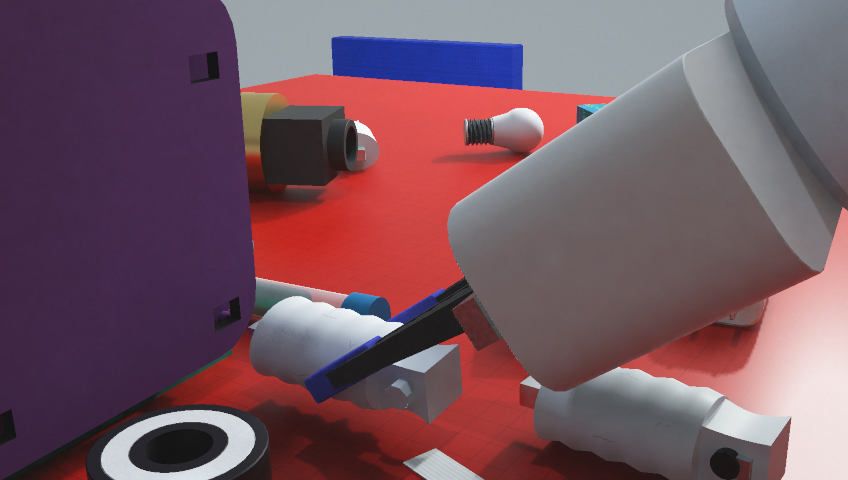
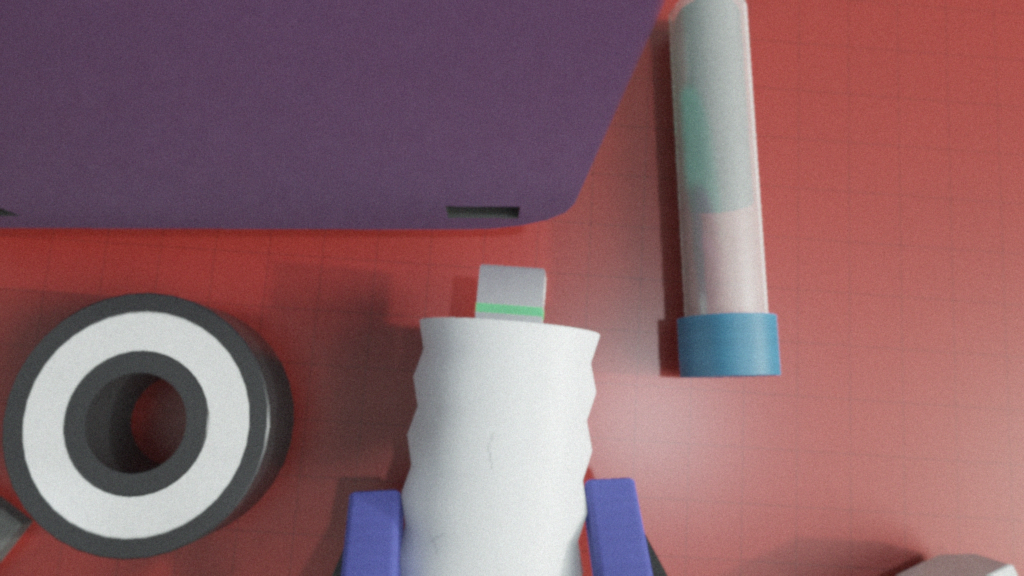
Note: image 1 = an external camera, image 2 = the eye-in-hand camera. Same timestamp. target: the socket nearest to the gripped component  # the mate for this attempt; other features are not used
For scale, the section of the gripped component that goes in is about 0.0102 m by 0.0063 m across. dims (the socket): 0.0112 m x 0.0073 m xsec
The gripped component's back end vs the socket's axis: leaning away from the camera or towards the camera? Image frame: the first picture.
towards
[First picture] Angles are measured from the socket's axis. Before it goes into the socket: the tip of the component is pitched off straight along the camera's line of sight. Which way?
Away from the lens
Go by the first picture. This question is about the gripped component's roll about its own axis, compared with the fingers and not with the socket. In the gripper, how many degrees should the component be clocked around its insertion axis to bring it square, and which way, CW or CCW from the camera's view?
6° CW
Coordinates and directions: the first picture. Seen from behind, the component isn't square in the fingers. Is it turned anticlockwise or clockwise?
anticlockwise
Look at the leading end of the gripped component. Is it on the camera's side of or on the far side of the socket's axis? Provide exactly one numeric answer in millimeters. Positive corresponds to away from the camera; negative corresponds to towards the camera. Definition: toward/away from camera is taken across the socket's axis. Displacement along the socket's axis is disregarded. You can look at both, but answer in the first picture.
7
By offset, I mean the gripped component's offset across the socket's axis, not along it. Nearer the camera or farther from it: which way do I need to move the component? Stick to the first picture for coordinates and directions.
Nearer the camera.
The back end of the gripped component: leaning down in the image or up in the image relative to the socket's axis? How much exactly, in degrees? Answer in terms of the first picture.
3 degrees down
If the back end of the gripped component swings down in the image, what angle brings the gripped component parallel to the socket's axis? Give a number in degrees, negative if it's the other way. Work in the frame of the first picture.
-3
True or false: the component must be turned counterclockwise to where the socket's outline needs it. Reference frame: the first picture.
False
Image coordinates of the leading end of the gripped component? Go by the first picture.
[261, 329]
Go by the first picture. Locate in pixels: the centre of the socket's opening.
[227, 314]
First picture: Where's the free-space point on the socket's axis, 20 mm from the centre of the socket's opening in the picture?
[281, 326]
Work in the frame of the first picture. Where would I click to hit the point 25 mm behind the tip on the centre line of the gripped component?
[325, 348]
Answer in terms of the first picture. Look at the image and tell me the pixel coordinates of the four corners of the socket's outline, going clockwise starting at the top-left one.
[212, 309], [238, 296], [240, 319], [215, 332]
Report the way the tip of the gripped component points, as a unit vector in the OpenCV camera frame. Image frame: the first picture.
[-0.82, -0.16, 0.55]
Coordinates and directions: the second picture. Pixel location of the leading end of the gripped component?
[514, 269]
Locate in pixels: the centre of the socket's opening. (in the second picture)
[483, 212]
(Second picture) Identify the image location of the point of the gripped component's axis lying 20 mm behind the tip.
[503, 395]
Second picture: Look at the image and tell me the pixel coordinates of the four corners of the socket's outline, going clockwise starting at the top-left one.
[445, 206], [520, 206], [518, 218], [448, 218]
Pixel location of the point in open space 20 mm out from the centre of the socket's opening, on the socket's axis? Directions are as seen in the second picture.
[482, 341]
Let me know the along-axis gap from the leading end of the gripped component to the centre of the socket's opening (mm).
8
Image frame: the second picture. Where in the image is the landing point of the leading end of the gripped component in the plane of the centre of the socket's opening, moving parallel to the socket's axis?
[513, 220]
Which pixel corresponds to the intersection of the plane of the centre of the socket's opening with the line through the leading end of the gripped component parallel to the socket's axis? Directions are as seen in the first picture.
[239, 324]
